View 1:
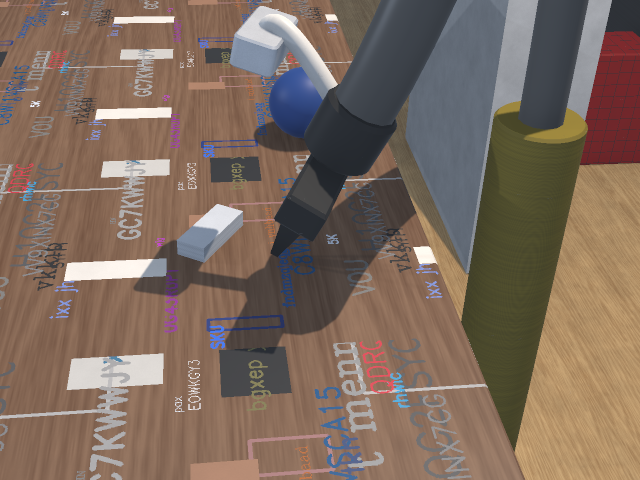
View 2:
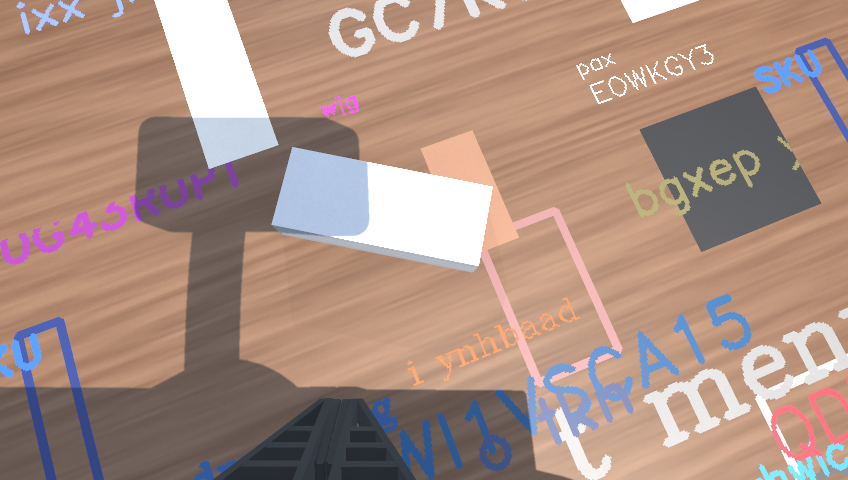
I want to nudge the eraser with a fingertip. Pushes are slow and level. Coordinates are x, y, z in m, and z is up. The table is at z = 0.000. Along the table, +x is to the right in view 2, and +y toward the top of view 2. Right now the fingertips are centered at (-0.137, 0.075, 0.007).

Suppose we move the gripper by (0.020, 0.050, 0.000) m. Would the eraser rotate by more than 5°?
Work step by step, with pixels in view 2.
The push goes from (341, 408) to (416, 230).
In view 2, it goes mostly up.
The center of mass is at (384, 211).
The push's line passes right of the center of mass.
Pushing up, right of the center of mass, turns it counterclockwise.
Answer: Yes

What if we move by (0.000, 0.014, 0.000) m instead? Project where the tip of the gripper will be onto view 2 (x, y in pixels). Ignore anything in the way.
(343, 356)
